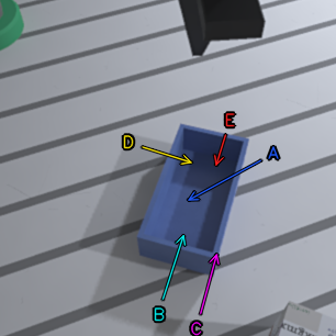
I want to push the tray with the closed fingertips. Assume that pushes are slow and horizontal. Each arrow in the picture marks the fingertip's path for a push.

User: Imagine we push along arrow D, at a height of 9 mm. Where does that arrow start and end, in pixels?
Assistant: From (142, 147) to (190, 162)

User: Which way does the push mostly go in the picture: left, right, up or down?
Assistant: right

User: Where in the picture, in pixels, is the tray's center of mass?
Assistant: (195, 198)

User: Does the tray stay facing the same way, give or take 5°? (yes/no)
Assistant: no
